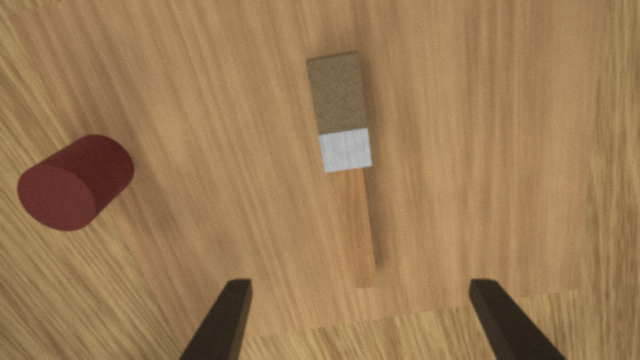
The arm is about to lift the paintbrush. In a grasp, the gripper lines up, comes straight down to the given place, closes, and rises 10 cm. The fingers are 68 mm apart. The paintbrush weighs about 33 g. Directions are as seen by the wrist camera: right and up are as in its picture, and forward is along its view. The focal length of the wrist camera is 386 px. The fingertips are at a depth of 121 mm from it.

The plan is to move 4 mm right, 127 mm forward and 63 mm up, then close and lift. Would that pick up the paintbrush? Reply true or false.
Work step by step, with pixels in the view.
Open fingertips: (293, 134) and (399, 133)
Their height above the table: 7 mm
Way in: clear.
The fingers overlap it by 6 mm from their tips.
Width at the pads: 31 mm
Once gripped, the pads press on it head-on.
Weight: about 33 g
Center of mass: (349, 172), 29 mm horizontally from the middle of where it's gripped
The pads can hold that.
Answer: true

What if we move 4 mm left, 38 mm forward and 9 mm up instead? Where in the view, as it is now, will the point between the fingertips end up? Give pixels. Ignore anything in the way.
(341, 239)

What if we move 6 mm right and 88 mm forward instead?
(354, 241)

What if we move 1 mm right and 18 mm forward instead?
(356, 272)

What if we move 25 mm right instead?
(438, 286)
